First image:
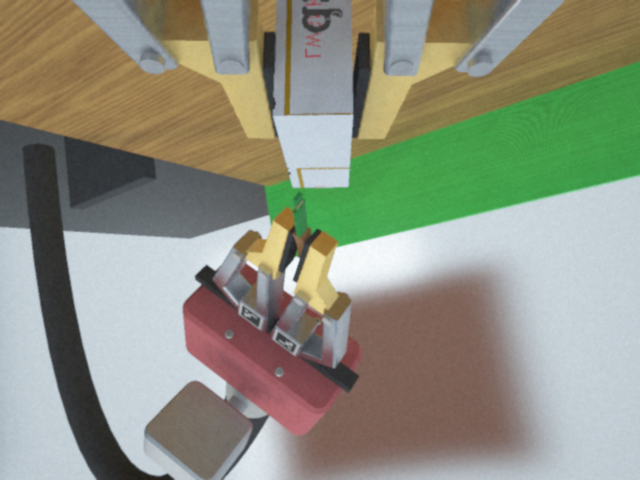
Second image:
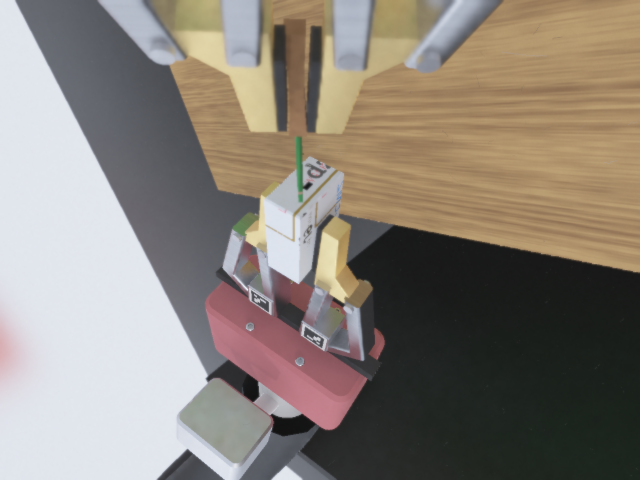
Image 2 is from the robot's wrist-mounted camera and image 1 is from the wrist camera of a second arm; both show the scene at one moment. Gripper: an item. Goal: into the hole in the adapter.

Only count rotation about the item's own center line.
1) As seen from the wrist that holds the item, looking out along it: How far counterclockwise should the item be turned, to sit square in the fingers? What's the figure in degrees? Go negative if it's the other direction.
0
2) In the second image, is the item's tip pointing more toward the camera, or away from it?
away
